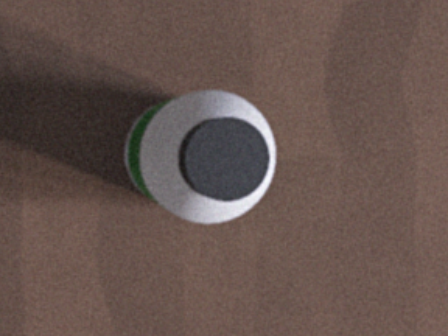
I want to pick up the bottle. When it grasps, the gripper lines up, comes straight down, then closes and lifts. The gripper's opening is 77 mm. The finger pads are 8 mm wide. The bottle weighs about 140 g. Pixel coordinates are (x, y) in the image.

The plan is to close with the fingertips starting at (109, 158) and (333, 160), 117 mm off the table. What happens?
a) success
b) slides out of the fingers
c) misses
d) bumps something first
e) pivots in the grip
a
